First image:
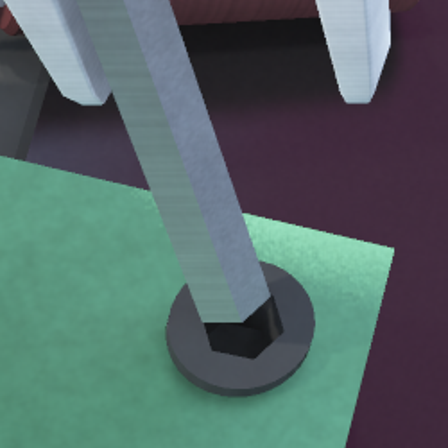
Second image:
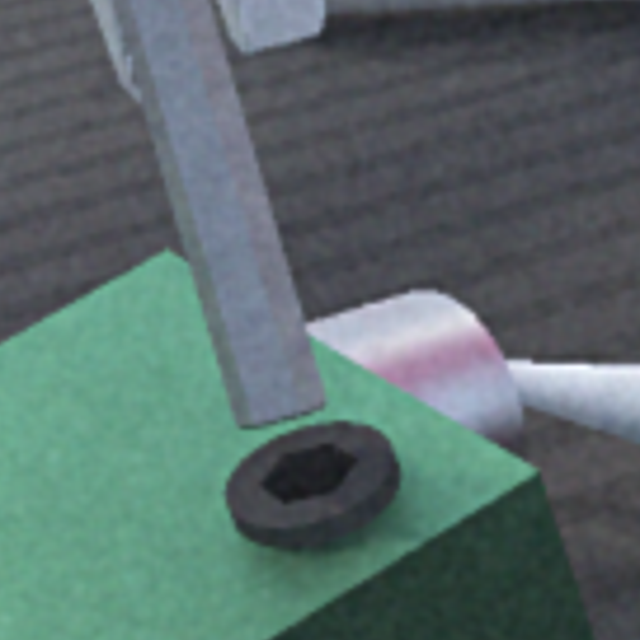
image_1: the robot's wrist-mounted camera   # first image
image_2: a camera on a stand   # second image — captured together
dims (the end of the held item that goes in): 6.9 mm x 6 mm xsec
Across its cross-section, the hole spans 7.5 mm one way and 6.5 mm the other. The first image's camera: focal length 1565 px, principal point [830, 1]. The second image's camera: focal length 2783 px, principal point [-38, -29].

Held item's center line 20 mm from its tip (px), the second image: [205, 154]
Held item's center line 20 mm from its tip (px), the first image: [173, 137]

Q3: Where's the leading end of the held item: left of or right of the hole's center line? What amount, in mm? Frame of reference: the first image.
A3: 1.3 mm left
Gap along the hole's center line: 4.1 mm

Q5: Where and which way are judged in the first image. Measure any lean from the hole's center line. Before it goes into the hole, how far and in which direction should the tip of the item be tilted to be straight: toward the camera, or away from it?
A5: 15° away from the camera

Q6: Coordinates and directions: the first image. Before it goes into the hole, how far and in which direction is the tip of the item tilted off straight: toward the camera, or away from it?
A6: 15° toward the camera
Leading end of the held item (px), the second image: [283, 419]
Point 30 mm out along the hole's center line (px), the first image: [288, 166]
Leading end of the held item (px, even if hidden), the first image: [233, 299]

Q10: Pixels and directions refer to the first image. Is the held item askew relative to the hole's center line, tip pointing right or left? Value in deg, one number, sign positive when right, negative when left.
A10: 23
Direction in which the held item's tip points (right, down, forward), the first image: [0.00, 0.78, 0.63]
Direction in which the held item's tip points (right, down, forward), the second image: [0.27, 0.96, -0.12]

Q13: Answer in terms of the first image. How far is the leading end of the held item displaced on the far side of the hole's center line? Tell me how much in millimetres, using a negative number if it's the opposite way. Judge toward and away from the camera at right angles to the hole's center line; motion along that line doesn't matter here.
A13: 0.2

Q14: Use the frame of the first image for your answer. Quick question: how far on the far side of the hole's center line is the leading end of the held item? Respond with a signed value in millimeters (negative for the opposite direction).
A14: 0.2
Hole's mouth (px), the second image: [308, 473]
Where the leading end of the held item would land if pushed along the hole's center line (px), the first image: [228, 318]
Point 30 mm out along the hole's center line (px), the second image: [178, 118]
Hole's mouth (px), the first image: [242, 322]
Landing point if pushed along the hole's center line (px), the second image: [300, 465]
